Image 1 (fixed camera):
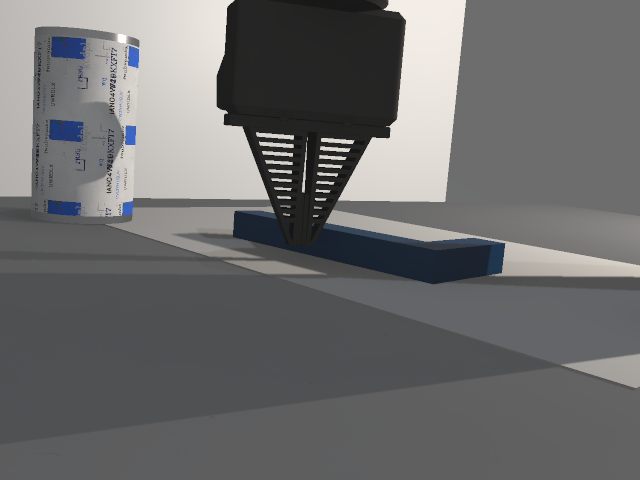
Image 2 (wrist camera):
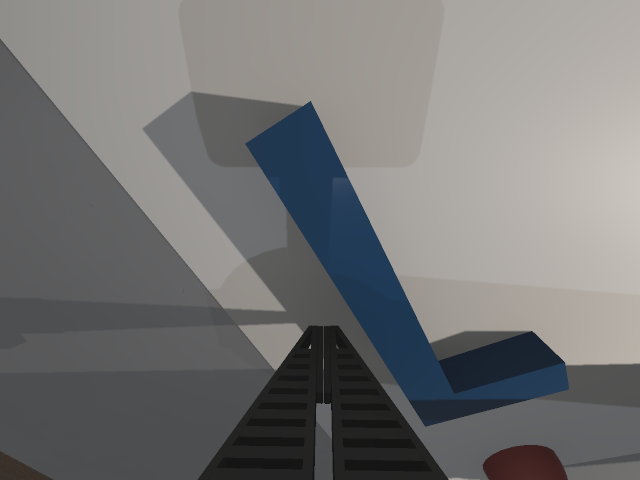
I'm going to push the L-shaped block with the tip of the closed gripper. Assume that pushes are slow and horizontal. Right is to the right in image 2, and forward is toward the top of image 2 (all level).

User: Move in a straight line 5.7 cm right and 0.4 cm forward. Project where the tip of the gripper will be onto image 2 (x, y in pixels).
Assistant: (454, 325)

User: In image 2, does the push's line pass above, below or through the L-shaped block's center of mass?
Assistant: Through it

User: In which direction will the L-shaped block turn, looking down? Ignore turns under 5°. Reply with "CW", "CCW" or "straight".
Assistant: straight
